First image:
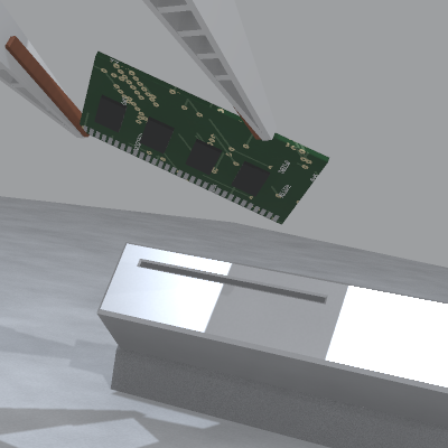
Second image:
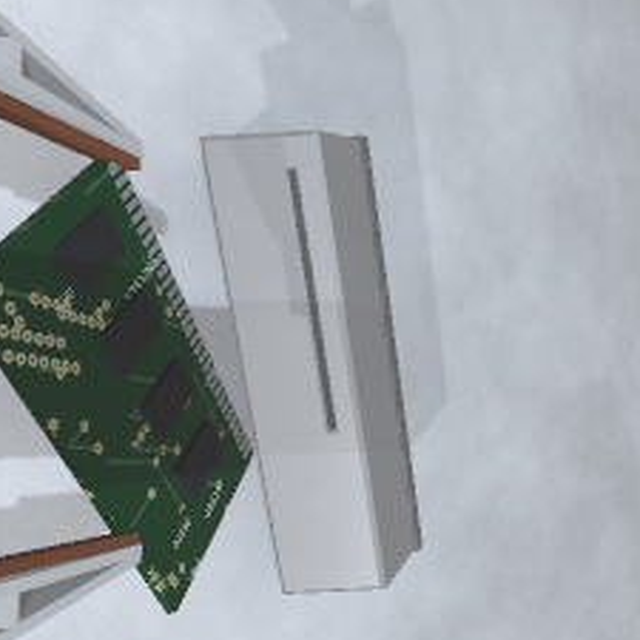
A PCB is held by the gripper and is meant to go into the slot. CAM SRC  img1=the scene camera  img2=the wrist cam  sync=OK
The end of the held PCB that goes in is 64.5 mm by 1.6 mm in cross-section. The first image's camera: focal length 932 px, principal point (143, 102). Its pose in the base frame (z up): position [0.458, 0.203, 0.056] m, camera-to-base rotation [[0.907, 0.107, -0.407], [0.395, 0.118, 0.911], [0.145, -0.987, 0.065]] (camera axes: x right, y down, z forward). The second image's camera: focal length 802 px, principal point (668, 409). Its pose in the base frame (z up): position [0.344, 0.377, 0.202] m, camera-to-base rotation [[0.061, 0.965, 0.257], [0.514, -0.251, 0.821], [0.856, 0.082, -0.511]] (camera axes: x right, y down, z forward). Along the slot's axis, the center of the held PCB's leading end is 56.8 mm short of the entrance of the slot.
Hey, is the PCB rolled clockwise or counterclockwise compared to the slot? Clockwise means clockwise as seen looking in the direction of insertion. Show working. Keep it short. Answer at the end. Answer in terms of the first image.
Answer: Across its leading end, its midline runs from (82, 129) to (278, 221)
Matched to the slot, that would run from (80, 133) to (280, 216)
So it's rolled about 3° clockwise
So: clockwise
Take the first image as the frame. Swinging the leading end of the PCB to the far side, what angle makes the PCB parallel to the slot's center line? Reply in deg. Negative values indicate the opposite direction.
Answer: -17
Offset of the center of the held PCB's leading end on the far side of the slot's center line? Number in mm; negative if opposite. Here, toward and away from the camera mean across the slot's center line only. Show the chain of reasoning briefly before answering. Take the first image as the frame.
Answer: The first image: leading end at (179, 174), slot at (228, 280)
The second image: leading end at (191, 323), slot at (311, 305)
Let g be the gap along the axis, d the offset away from the first image's camera, and s the offset to the right in the first image
s ≈ -0.8 mm
In the first image it looks 32.6 mm out along the axis: 0.51 g + 0.86 d = 32.6
In the second image it looks 20.0 mm out along the axis: 0.4 g - 0.82 d - 0.4 s = 20.0
Solving: g = 57.3 mm, d = 3.9 mm
So: 3.9
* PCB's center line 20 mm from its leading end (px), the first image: (195, 141)
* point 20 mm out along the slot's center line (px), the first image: (215, 249)
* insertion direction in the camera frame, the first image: [0.27, 0.62, 0.73]
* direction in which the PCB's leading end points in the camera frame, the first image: [-0.17, 0.51, 0.84]
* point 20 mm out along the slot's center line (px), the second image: (274, 315)
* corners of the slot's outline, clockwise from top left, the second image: (286, 173), (294, 173), (334, 427), (327, 427)
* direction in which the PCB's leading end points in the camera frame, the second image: [-0.05, -0.66, 0.75]
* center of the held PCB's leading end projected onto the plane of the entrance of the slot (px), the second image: (320, 292)
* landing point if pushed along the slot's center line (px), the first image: (221, 271)
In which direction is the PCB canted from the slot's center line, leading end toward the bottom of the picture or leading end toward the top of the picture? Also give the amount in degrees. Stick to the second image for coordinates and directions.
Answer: 27° up
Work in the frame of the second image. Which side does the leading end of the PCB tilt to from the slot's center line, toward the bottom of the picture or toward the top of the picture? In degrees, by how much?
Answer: 27° up
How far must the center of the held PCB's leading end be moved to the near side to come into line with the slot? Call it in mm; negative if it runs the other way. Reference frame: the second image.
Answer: -3.2
